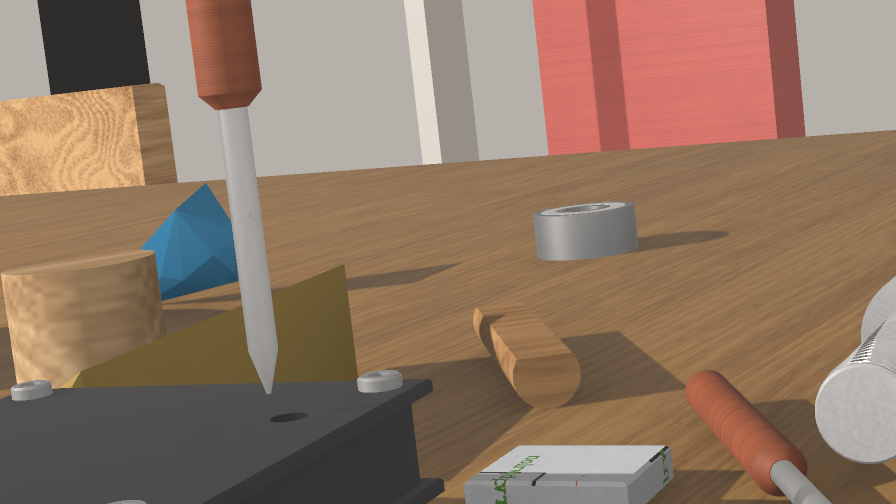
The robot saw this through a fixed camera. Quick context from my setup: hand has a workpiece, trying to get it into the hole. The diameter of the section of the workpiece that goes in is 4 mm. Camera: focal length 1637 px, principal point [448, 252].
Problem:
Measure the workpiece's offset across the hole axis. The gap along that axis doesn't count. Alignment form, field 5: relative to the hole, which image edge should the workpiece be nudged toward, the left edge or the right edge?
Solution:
Right edge
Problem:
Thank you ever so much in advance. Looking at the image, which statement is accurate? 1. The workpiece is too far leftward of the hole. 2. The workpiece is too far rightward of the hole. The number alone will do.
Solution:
1
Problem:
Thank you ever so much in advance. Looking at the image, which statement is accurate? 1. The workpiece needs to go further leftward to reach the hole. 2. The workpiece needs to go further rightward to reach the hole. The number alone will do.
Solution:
2
